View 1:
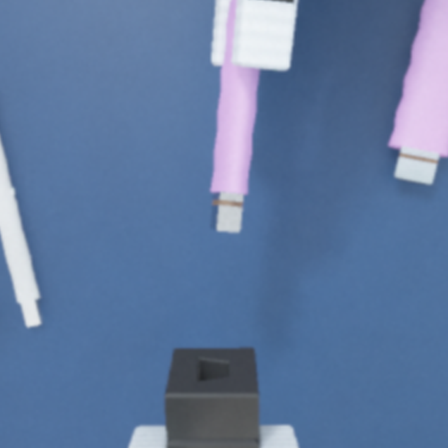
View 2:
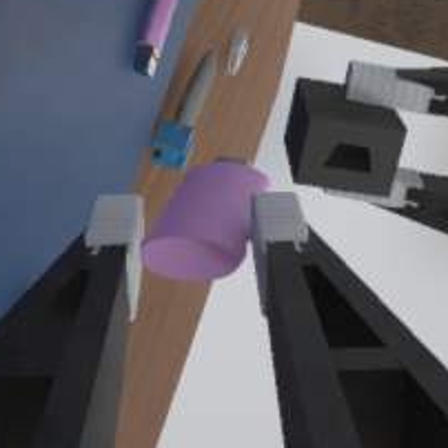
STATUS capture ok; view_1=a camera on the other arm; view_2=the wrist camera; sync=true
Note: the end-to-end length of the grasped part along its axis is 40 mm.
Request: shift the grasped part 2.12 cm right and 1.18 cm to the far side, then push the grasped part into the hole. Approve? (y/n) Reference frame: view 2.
No. Swing the grasped part's rear end 8° right and 10° to the far side, pivoting on its tip. Roll it 9° clockwise, as seen from its rear end. Then make that move, and slide it straight in.
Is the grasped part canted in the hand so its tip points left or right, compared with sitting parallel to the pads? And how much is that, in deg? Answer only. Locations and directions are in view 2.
right, 11°
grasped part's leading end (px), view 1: (225,230)
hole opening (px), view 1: (213,368)
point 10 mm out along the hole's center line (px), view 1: (212,313)
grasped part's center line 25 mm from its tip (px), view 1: (238,90)
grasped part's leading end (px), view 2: (233,169)
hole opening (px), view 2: (350,157)
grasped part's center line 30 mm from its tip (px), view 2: (201,232)
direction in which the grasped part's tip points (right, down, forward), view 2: [0.18, -0.23, 0.96]
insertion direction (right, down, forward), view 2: [0.00, -0.36, 0.93]
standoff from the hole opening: 1.80 cm
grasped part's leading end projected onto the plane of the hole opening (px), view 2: (229,129)
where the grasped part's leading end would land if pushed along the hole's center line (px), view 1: (225,319)
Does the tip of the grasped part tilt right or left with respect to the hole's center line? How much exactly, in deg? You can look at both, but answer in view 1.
left, 6°
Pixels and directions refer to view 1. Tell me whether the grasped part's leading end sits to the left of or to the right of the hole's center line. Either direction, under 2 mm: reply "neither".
right
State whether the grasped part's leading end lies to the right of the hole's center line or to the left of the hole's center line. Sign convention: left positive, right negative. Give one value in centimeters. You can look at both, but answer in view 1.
-0.25
